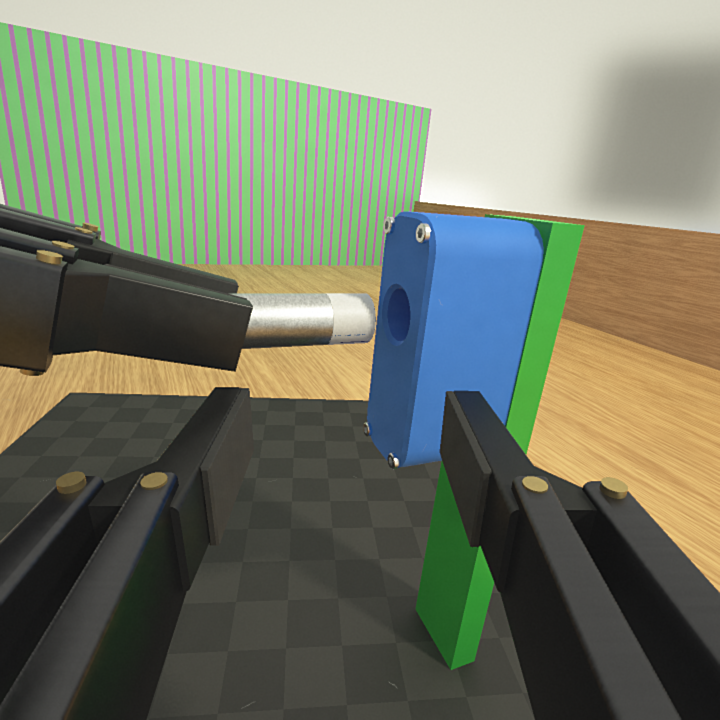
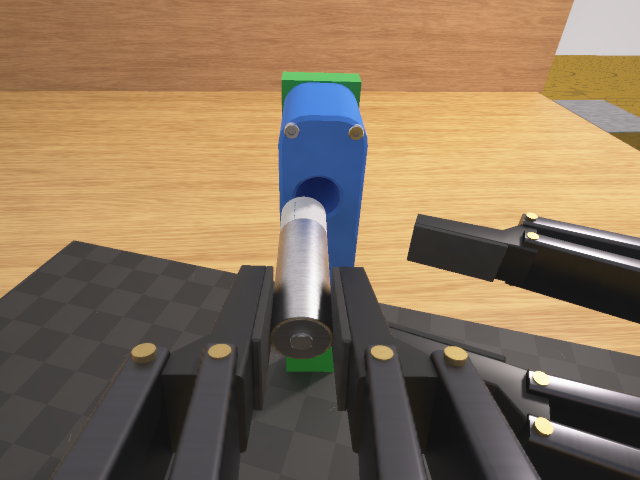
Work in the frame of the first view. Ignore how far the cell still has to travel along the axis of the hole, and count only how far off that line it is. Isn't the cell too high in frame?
No

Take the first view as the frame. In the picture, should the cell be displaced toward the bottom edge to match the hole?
No

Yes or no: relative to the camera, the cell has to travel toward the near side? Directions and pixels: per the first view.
Yes
